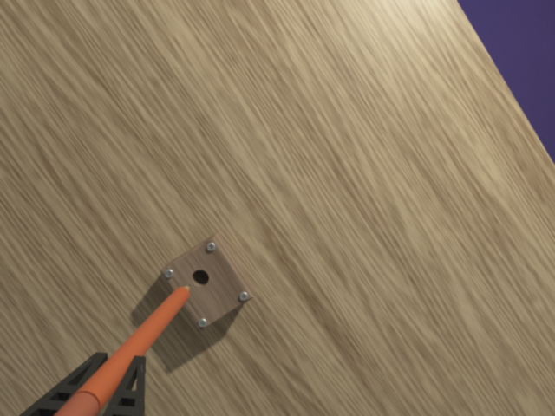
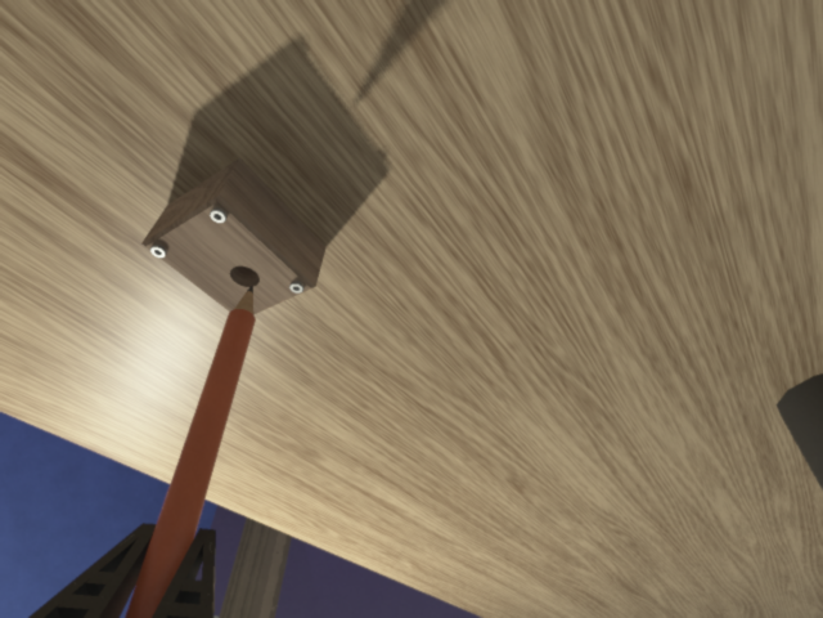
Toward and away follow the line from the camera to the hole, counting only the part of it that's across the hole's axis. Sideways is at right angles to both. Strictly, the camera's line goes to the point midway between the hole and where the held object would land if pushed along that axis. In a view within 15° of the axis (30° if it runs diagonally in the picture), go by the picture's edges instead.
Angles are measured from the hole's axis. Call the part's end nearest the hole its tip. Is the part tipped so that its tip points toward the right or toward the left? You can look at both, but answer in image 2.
Its tip points toward the left.
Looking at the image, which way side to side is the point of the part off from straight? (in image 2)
Left
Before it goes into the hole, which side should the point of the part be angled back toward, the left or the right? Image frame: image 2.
It should be angled back toward the right.
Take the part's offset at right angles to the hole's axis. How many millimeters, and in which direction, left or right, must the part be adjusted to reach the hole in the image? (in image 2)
4 mm, left
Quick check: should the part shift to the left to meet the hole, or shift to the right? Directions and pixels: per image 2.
It should shift to the left.
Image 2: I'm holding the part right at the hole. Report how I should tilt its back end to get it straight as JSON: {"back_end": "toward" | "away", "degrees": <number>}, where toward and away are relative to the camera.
{"back_end": "away", "degrees": 4}
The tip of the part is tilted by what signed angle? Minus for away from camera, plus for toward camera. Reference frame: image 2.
-4°
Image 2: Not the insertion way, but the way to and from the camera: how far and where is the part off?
5 mm too close to the camera
